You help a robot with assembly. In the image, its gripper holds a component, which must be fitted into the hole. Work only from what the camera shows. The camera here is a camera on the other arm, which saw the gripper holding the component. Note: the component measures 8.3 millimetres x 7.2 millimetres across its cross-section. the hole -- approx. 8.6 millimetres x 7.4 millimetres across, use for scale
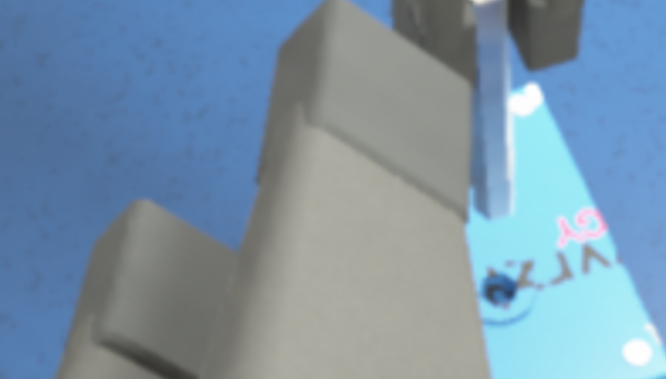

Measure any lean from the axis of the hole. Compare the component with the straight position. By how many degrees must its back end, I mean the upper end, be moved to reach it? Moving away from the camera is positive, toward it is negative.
+7°
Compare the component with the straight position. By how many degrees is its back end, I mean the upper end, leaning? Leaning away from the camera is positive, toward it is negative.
-7°
